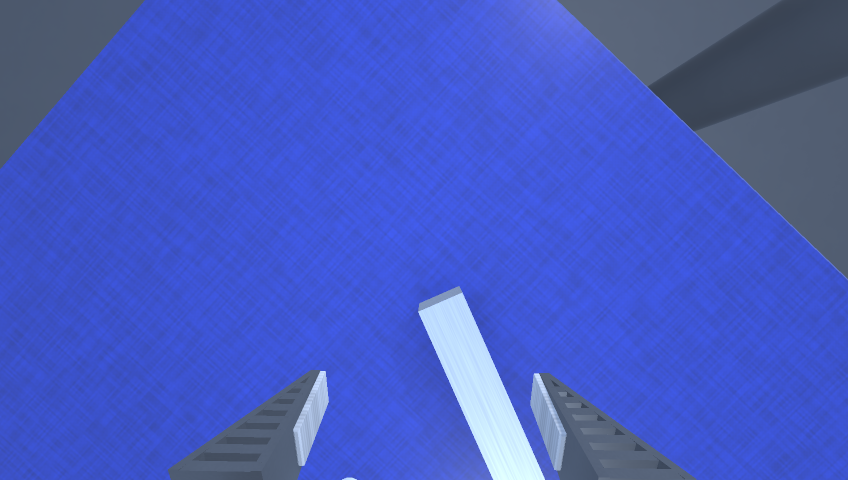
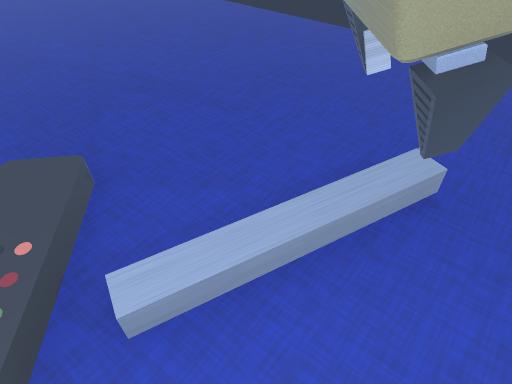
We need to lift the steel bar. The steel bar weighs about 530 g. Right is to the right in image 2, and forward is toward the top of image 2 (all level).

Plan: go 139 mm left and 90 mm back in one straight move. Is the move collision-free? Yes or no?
Yes
